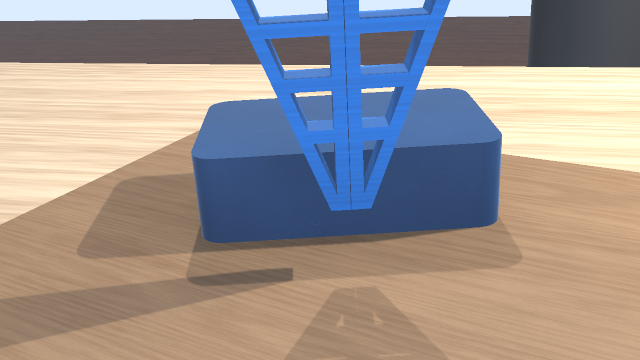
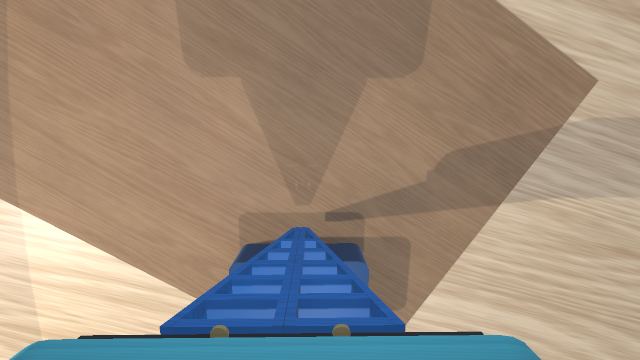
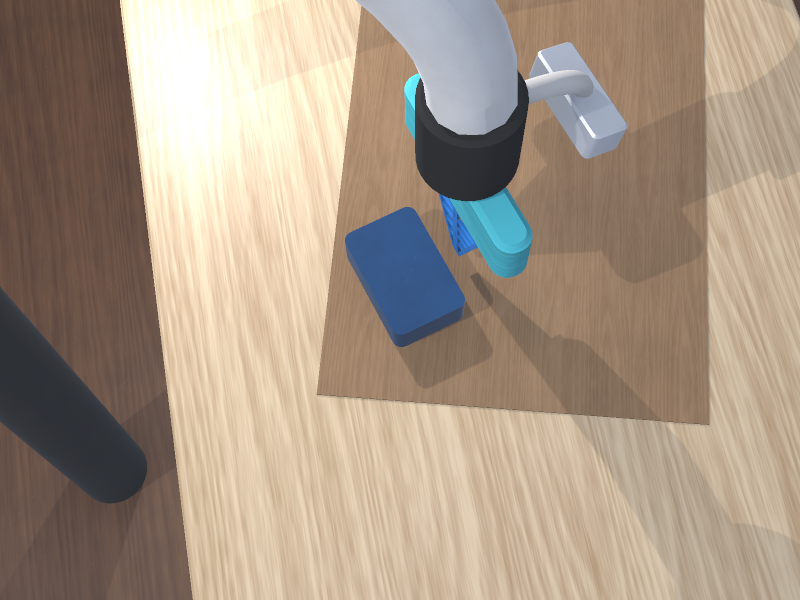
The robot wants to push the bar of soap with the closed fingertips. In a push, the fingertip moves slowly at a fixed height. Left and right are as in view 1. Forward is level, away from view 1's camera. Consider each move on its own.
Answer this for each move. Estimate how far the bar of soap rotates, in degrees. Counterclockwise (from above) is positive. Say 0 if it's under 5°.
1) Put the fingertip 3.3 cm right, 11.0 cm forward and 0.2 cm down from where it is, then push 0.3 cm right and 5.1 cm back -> -16
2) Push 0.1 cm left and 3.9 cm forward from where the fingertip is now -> 0
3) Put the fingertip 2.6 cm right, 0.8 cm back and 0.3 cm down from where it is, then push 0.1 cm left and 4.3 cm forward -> 16
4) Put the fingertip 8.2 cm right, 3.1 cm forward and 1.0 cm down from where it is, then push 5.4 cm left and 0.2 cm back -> -9
